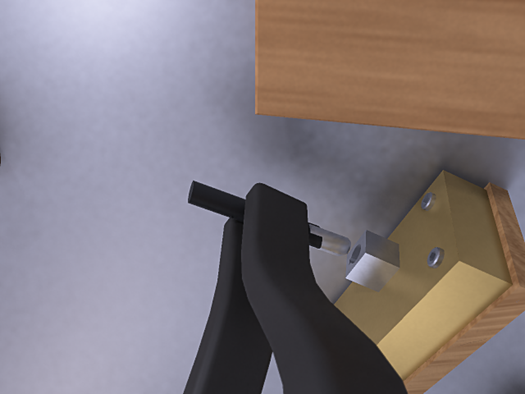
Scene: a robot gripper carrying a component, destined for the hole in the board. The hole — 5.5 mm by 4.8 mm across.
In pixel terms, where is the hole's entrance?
(355, 253)
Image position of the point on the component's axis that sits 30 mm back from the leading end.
(226, 204)
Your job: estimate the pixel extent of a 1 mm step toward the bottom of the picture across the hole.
4.4
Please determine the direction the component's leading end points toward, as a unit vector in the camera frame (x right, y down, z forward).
[0.91, 0.33, 0.26]
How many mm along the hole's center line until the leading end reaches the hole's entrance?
2.1 mm
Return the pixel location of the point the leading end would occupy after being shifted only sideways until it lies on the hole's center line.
(347, 250)
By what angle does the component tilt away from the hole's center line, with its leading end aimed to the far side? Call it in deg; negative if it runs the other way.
8.8
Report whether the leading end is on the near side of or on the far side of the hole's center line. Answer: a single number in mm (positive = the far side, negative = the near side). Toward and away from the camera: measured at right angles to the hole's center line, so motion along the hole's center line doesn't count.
1.2
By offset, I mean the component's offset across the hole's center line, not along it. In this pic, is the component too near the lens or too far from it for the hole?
Too far
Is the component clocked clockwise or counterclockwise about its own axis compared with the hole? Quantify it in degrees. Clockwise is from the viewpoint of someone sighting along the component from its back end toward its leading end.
Counterclockwise, 8.0 deg
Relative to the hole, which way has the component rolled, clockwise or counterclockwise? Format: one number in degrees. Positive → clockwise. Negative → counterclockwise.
-8.0
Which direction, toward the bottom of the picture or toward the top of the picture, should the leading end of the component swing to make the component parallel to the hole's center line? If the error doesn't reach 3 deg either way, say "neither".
Down
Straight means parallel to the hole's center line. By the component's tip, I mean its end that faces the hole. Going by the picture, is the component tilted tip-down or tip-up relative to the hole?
tip-up
